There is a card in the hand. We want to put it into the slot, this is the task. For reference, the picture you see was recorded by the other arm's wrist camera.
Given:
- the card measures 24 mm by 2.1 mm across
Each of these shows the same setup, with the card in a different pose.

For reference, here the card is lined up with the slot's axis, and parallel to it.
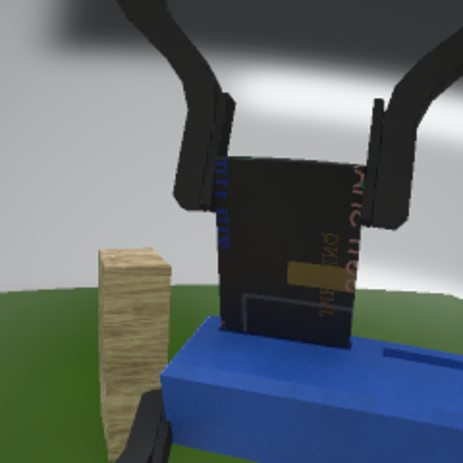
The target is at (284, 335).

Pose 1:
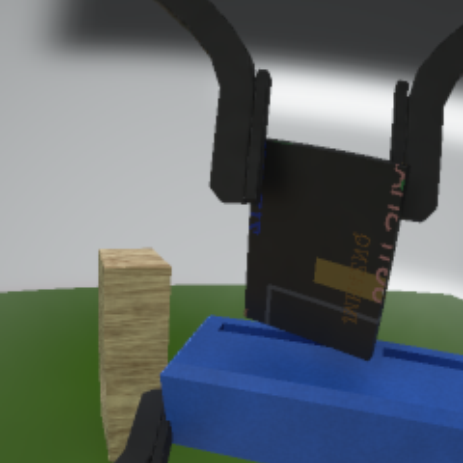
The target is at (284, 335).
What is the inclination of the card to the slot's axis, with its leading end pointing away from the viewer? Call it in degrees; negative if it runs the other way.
+1

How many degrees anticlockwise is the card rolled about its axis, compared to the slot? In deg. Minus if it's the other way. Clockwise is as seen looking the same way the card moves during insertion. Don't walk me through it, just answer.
-14

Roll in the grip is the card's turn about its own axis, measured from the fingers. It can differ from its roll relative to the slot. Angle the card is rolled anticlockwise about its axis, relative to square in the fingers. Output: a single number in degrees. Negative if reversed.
-22

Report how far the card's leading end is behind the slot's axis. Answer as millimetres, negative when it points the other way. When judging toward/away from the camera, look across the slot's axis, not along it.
-4.9

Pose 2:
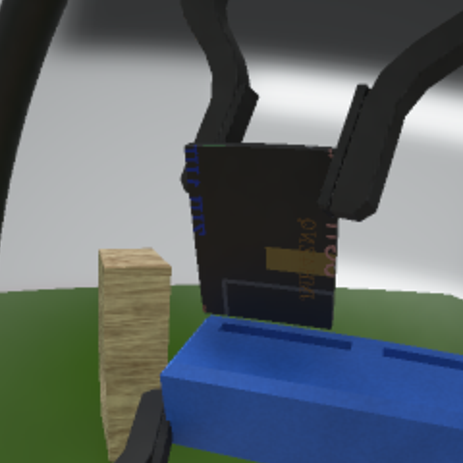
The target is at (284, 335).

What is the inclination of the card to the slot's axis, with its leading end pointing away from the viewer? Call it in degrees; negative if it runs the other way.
+7

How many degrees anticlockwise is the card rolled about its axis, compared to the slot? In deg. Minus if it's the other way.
+1

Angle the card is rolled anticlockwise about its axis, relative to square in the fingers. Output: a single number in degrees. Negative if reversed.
+20

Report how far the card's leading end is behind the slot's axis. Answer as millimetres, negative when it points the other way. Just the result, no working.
+0.9

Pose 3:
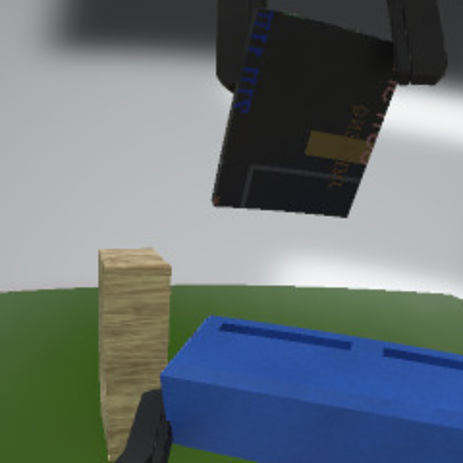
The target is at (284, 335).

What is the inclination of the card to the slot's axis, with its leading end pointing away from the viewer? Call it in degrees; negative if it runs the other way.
+11

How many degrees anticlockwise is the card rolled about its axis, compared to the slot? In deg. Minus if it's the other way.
+34

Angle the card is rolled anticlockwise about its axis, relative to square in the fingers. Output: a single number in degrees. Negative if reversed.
+24

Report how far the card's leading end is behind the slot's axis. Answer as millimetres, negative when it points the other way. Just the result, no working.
+2.8

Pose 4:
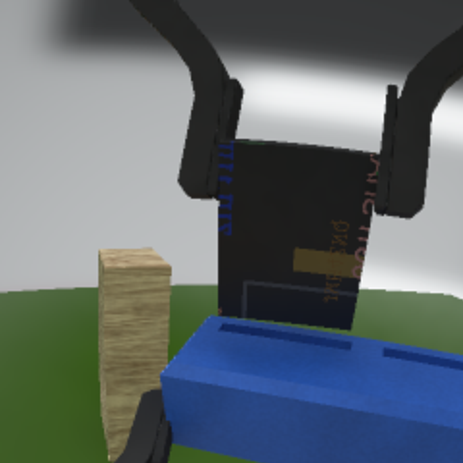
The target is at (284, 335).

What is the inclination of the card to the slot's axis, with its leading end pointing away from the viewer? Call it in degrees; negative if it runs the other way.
+6

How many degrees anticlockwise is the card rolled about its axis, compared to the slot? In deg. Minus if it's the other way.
+10

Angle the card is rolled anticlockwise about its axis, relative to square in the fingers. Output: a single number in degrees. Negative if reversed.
+10

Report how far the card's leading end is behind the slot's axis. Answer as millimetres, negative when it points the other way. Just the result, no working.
+0.1

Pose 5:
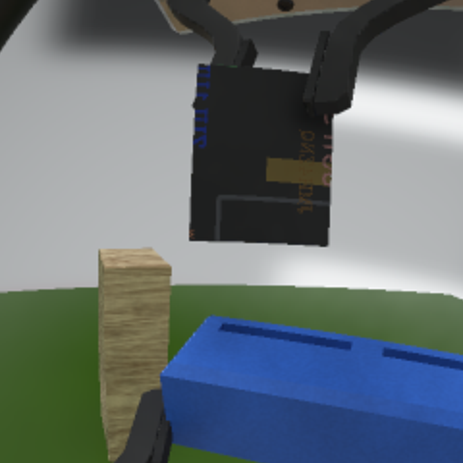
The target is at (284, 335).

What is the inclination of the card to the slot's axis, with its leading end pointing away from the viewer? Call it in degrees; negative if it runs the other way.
-21

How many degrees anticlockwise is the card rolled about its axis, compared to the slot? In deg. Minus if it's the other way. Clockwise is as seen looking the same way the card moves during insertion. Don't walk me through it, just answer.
+26

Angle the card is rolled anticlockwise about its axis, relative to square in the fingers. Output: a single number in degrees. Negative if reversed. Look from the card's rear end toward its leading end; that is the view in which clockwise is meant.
+31

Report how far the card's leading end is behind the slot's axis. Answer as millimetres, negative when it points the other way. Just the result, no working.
+2.4

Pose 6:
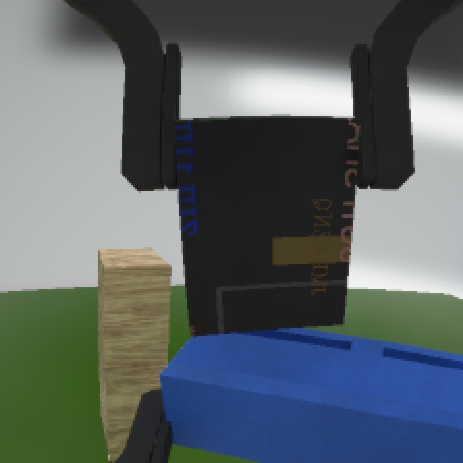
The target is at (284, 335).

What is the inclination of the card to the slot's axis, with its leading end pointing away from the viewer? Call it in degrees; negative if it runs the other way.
+1

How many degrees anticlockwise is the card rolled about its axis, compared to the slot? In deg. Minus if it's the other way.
+25

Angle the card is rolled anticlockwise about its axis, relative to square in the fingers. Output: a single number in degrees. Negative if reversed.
+7

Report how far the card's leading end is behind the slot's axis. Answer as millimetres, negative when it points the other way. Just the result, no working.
-11.5

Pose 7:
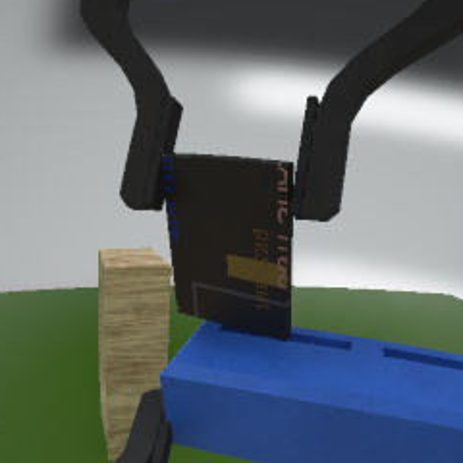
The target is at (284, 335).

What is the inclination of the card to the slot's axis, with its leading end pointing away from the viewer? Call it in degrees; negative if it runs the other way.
+3

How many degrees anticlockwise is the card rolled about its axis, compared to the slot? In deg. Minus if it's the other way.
-12

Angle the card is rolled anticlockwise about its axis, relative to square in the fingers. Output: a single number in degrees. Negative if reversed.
-12

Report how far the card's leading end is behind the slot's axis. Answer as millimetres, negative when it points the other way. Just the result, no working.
+4.0
